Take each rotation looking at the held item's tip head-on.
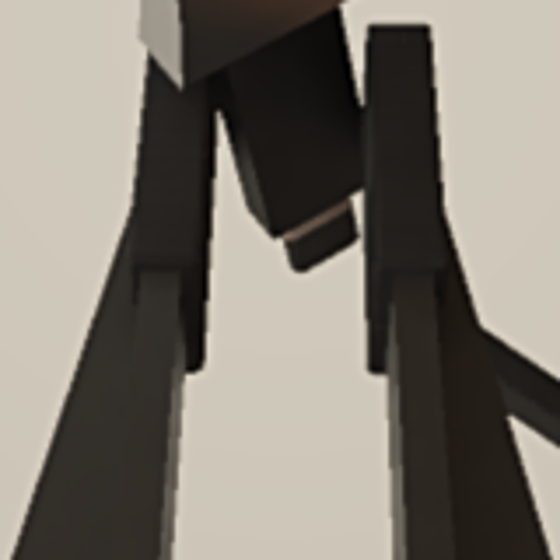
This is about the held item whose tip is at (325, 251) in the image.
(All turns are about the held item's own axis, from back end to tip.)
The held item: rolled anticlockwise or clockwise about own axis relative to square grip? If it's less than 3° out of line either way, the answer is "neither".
Clockwise
